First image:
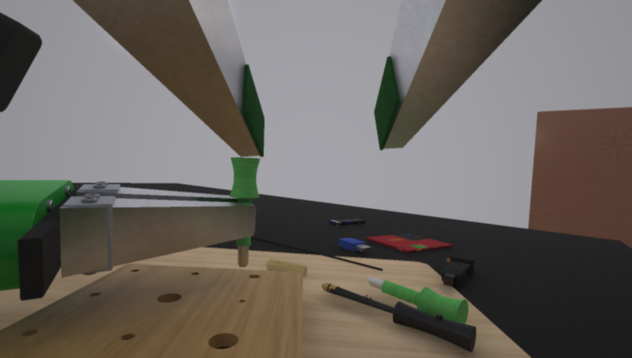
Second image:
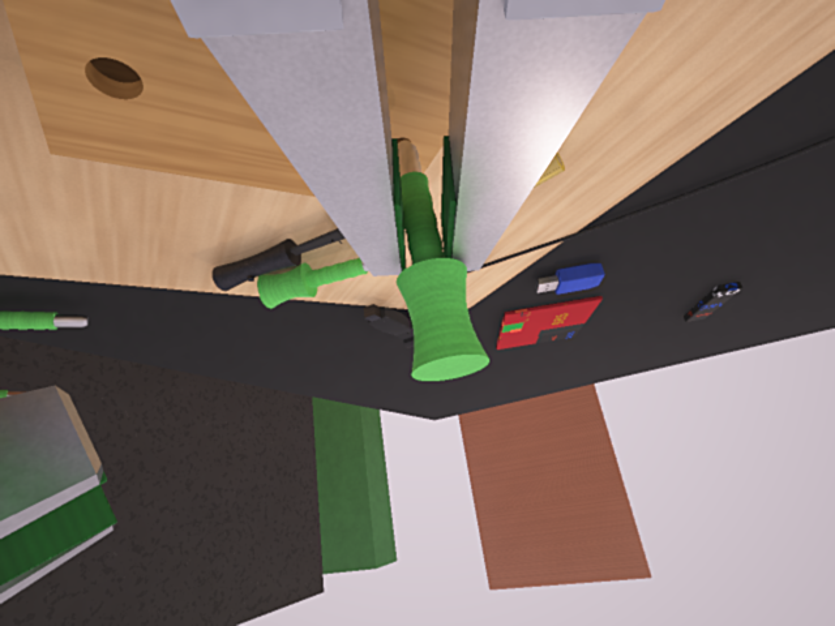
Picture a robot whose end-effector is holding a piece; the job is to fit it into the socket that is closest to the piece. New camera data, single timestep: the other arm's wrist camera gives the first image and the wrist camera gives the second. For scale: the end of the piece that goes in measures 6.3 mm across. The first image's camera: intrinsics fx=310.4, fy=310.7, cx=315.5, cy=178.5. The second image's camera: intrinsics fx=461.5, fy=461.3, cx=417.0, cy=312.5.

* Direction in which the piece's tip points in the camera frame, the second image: [-0.17, -0.90, 0.40]
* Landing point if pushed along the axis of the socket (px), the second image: (401, 126)
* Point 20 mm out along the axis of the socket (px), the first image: (256, 244)
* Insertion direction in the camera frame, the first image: [-0.06, 1.00, 0.03]
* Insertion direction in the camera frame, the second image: [-0.15, -0.91, 0.38]
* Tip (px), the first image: (242, 266)
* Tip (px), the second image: (404, 145)
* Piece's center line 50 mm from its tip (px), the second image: (437, 307)
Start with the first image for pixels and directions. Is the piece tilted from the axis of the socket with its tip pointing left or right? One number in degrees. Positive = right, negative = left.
2
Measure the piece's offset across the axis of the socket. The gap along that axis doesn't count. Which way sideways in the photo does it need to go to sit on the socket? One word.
right
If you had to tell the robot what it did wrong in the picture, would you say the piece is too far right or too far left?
I'd say it's too far left.
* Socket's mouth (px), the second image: (401, 145)
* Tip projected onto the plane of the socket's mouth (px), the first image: (242, 277)
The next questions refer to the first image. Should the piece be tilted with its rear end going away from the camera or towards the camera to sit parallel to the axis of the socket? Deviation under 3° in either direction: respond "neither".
neither
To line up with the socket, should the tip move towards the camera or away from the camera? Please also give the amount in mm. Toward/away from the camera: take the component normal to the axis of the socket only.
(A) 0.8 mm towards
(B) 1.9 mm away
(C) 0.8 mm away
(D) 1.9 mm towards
B
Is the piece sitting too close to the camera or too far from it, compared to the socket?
Too close
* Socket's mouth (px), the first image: (254, 276)
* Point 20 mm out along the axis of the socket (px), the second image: (410, 201)
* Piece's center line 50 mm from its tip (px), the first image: (245, 183)
